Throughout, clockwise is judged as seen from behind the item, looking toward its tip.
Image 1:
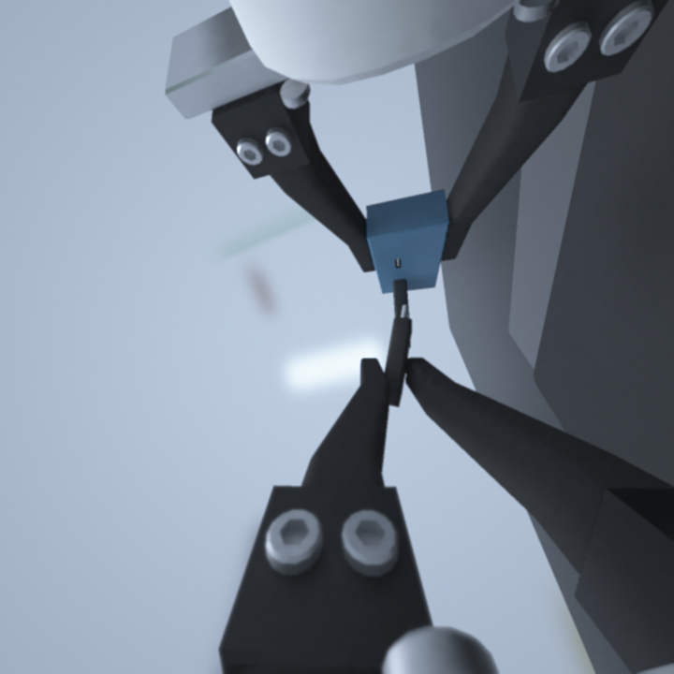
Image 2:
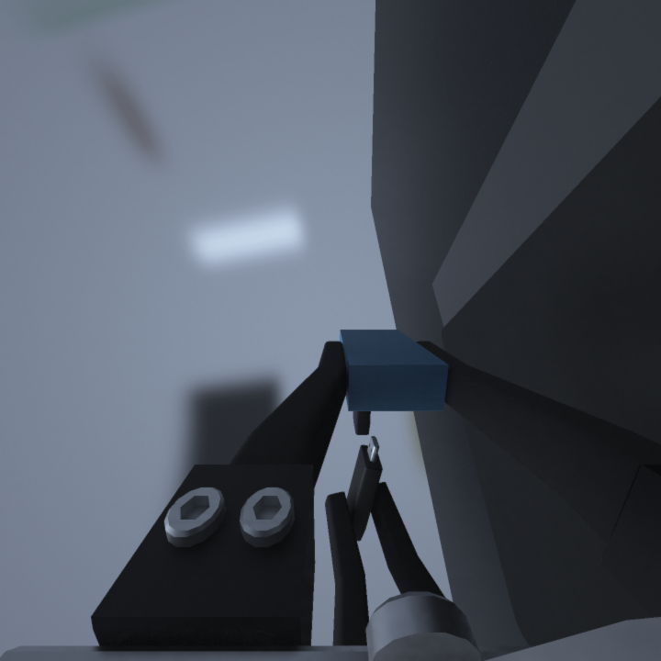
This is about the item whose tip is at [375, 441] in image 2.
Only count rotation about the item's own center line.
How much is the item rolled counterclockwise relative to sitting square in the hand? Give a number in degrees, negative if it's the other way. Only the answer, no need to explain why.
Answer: 15.1
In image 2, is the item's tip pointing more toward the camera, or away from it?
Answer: Toward
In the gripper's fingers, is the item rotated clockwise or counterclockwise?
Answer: Counterclockwise
